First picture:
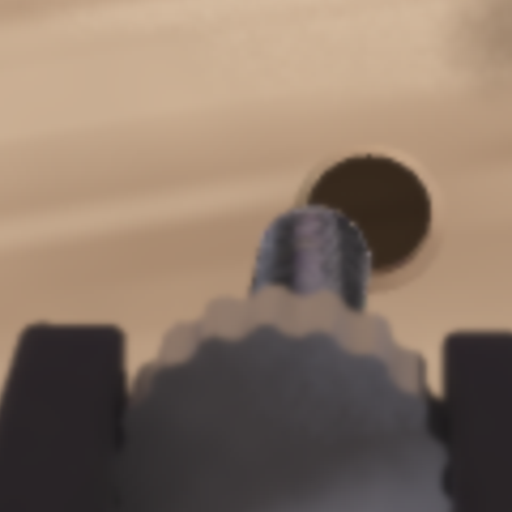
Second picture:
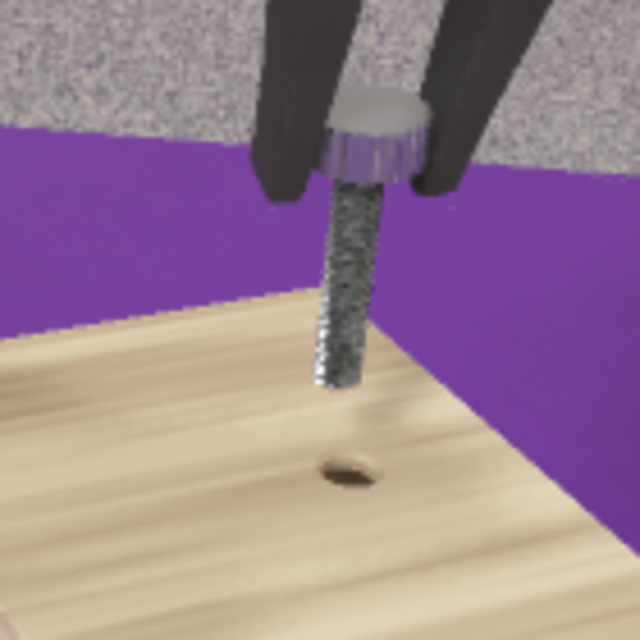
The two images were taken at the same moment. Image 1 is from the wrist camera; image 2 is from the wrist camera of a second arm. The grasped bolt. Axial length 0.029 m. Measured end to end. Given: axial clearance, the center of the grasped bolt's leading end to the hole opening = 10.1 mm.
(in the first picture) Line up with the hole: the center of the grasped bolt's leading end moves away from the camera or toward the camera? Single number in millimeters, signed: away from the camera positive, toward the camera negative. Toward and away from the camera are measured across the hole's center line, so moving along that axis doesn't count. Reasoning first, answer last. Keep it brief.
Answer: The first picture: tip at (313, 258), hole at (369, 219)
The second picture: tip at (336, 379), hole at (349, 468)
Let g be the gap along the axis, d the offset away from the first picture's camera, and s the offset to the right in the first picture
s ≈ -2.6 mm
In the first picture it looks 1.5 mm out along the axis: 0.27 g + 0.96 d + 0.03 s = 1.5
In the second picture it looks 8.5 mm out along the axis: 0.86 g - 0.45 d + 0.26 s = 8.5
Solving: g = 10.1 mm, d = -1.2 mm
Answer: 1.2
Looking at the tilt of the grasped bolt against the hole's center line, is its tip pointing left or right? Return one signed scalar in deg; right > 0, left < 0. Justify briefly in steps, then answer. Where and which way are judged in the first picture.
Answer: Tip at (313, 258)
20 mm back along its center line: (291, 408)
If it were straight, that would be at (317, 409)
The difference has a component of 26.3 px left
At about 26.73 px/mm, that's 26.3 / 26.73 = 1.0 mm
Its rear end leans asin(1.0 / 20) = 3° that way, so its tip points right
Answer: 3
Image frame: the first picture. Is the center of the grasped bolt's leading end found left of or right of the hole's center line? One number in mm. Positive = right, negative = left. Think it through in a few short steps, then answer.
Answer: Tip at (313, 258), hole at (369, 219)
Gap along the axis ≈ 10.1 mm
Pushed straight in, it lands at (312, 197)
Its miss has a component of 55.6 px left
Scale that way ≈ 21.48 px/mm
Offset = 55.6 / 21.48 = 2.6 mm
Answer: -2.6
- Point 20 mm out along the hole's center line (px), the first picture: (380, 352)
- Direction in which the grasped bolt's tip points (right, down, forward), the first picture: [0.13, -0.18, 0.98]
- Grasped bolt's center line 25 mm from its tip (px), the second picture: (363, 144)
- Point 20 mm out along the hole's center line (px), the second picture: (380, 293)
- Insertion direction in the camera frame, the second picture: [-0.09, 0.78, 0.62]
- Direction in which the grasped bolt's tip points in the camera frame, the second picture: [-0.04, 0.77, 0.63]
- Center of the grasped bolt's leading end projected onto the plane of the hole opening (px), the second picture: (322, 465)
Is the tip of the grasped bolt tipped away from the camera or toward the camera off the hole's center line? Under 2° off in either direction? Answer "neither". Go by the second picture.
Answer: neither
